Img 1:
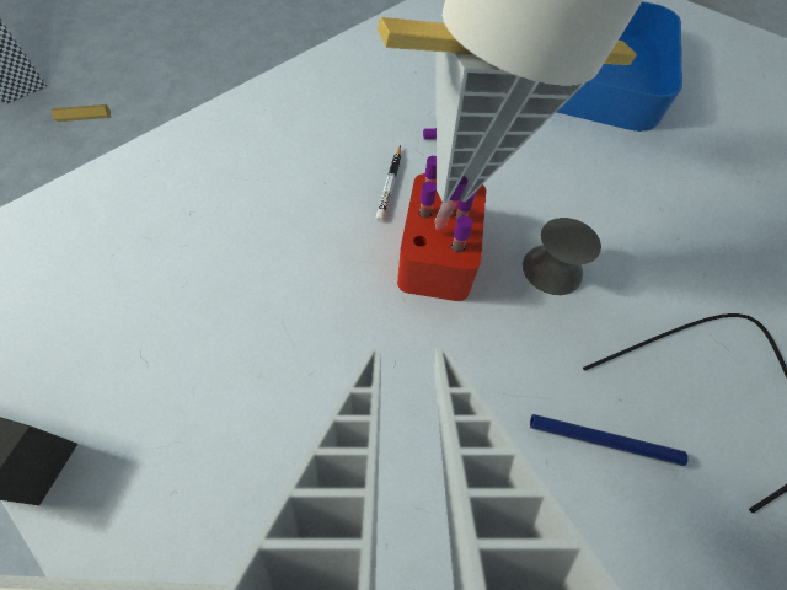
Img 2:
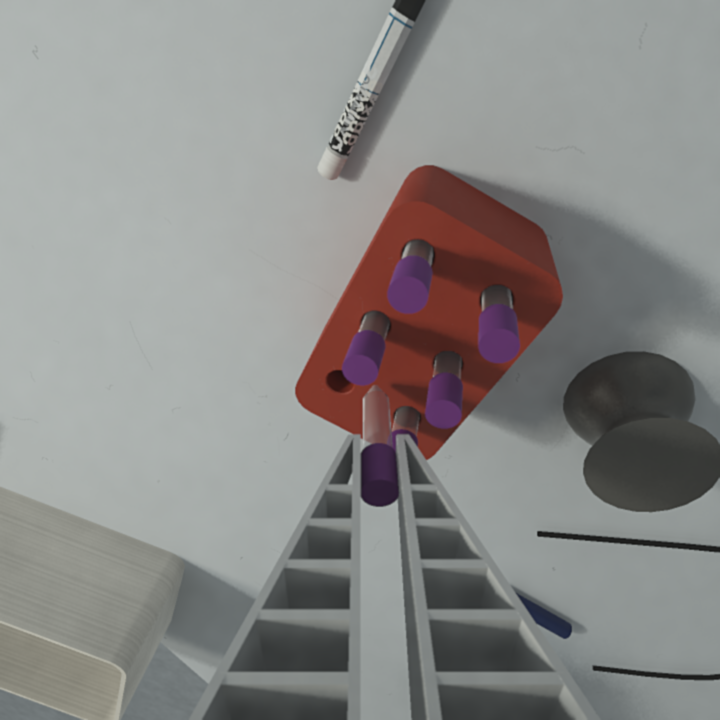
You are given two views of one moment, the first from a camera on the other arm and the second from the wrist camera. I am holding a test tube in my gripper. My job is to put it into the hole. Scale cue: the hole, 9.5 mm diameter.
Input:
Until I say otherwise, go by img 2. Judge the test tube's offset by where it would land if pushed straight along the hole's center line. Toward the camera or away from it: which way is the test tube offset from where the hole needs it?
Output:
Toward
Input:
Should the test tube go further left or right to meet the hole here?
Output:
left
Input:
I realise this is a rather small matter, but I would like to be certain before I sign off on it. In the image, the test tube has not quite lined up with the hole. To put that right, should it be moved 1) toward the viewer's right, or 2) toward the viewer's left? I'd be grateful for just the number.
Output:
2
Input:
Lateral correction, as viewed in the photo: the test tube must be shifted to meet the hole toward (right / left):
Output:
Left
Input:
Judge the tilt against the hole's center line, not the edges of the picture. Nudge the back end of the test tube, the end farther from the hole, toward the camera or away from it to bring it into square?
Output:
Away from it
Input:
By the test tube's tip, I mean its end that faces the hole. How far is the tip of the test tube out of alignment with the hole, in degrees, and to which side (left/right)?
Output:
10 degrees, left
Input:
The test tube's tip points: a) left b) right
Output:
a
